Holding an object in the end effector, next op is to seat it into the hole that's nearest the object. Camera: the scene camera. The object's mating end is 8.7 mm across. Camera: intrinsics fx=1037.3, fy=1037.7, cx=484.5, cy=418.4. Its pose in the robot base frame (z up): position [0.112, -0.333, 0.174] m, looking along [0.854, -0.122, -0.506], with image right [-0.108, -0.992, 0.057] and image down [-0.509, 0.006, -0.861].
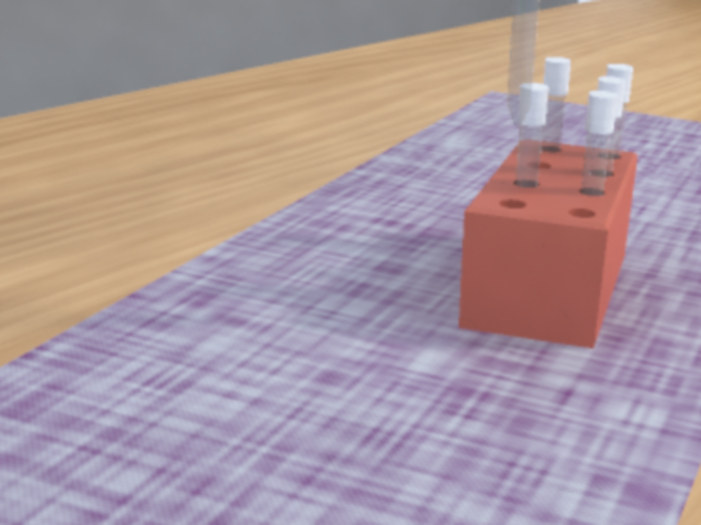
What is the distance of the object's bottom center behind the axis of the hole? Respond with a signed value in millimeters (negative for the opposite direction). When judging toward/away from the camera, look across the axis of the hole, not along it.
-0.2
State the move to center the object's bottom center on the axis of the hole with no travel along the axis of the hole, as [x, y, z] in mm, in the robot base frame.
[0.1, -0.5, 0.0]
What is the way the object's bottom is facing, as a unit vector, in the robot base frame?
[0.01, 0.00, -1.00]
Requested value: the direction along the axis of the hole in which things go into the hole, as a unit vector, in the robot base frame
[0.00, 0.00, -1.00]
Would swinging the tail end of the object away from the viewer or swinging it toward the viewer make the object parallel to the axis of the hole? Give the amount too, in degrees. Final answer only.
0°
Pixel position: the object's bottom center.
(517, 125)
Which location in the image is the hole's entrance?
(512, 203)
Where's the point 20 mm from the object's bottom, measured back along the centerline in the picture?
(521, 68)
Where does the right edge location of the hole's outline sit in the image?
(526, 204)
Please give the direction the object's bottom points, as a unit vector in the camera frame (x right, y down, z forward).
[-0.06, 0.86, 0.51]
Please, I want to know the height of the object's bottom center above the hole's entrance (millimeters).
28.9
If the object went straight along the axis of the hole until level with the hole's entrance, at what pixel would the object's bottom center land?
(511, 204)
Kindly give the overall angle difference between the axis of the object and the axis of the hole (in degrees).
0
